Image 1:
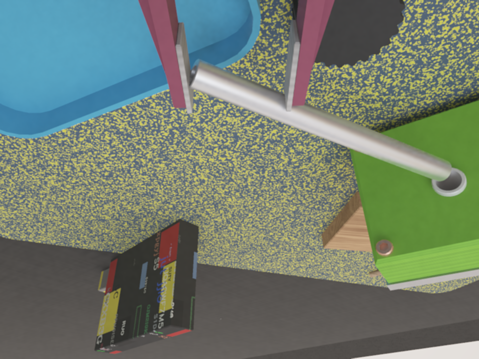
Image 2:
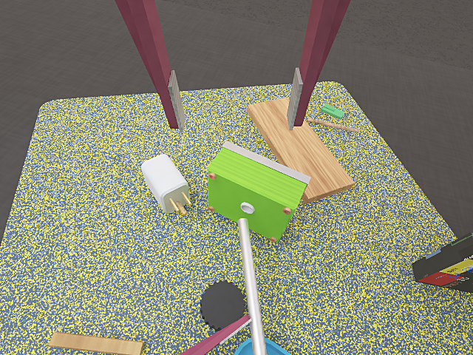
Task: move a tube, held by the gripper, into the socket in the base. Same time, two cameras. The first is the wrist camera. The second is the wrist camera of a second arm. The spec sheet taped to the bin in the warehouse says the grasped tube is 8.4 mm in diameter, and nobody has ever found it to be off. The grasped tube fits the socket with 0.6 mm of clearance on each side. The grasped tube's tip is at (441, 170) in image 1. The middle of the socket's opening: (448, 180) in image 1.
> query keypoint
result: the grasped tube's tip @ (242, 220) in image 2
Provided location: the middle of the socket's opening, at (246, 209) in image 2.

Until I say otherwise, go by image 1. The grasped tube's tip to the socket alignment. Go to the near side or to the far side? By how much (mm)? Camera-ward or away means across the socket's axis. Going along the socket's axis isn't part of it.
far side, 2.4 mm
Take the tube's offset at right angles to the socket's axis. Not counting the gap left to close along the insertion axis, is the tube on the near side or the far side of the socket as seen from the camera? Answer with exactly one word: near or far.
near
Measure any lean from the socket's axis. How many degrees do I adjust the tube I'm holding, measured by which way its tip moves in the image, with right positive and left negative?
-33°
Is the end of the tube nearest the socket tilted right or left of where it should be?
right
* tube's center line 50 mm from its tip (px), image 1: (338, 130)
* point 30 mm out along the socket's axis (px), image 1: (439, 138)
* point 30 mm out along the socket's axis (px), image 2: (230, 238)
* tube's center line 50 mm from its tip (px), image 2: (250, 284)
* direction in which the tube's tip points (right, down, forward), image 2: [-0.10, -0.81, 0.57]
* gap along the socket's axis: 12.4 mm
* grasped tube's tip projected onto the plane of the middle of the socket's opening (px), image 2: (249, 208)
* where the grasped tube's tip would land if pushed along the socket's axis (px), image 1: (445, 186)
